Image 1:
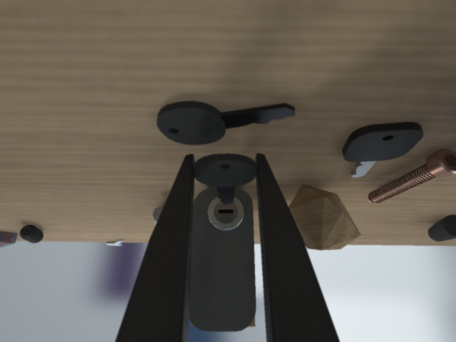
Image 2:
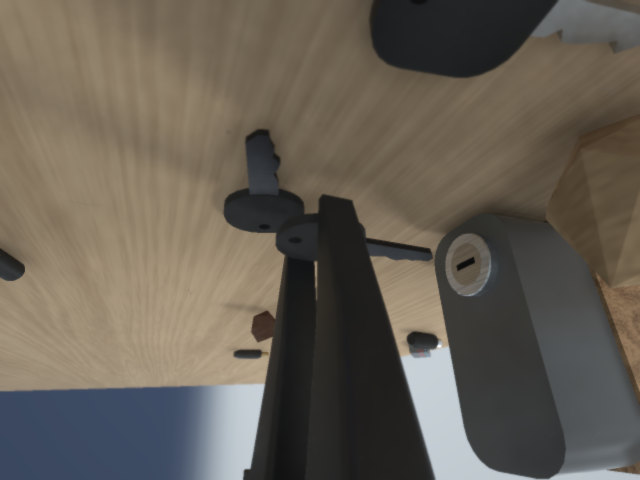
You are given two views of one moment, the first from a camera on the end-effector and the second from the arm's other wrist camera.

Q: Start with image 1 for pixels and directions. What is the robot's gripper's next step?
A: Tilt the held item's rear end 2 deg closer to the camera, pivoting on its tip. Move the held item 1.0 mm closer to the camera. Then guide it straight in.
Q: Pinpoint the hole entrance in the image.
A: (225, 211)
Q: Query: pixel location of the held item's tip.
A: (225, 202)
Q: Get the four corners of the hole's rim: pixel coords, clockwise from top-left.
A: (218, 209), (233, 209), (233, 213), (218, 213)
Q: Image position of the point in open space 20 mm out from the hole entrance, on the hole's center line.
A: (224, 201)
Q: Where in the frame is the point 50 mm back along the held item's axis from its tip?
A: (225, 158)
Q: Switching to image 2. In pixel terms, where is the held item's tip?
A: (430, 257)
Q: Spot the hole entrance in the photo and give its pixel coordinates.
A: (465, 264)
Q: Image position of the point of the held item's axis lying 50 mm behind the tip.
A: (283, 233)
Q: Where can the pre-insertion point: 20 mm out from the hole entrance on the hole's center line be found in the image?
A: (415, 259)
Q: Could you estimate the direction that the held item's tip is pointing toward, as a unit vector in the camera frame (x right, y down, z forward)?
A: [0.93, 0.15, 0.34]
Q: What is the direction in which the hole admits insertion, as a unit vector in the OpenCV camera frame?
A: [0.94, 0.11, 0.33]
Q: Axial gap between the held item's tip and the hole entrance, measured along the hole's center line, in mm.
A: 14.4 mm
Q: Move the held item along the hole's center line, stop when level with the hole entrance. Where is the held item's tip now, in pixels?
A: (465, 261)
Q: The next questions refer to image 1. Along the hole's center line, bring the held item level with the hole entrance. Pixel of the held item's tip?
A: (226, 209)
